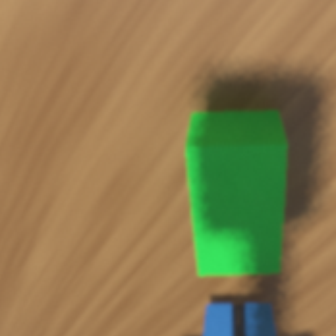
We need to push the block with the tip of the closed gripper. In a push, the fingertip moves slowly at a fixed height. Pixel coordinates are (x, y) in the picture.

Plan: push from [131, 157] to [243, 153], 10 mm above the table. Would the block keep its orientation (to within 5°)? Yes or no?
No
